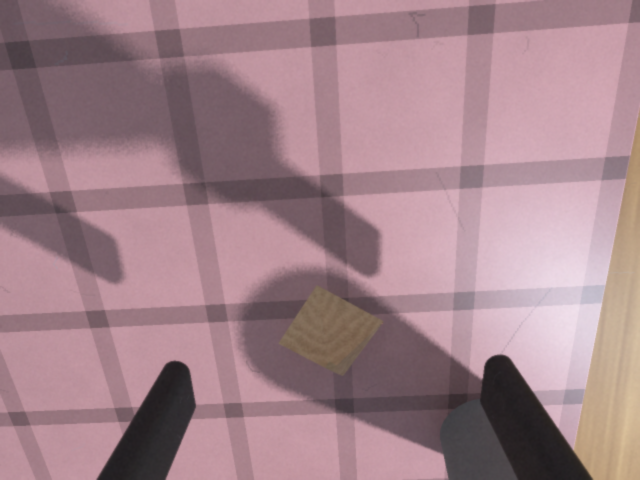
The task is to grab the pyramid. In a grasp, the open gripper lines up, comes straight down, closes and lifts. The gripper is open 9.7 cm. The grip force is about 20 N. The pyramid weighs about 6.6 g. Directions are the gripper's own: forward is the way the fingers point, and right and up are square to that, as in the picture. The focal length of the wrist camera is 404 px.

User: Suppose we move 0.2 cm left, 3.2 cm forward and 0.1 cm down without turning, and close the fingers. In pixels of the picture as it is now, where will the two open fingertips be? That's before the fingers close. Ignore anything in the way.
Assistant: (213, 334) and (447, 329)

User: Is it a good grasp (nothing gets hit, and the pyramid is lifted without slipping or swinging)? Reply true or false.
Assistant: false

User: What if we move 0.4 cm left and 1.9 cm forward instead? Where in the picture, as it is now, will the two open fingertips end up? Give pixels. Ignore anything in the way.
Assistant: (200, 351) and (451, 345)
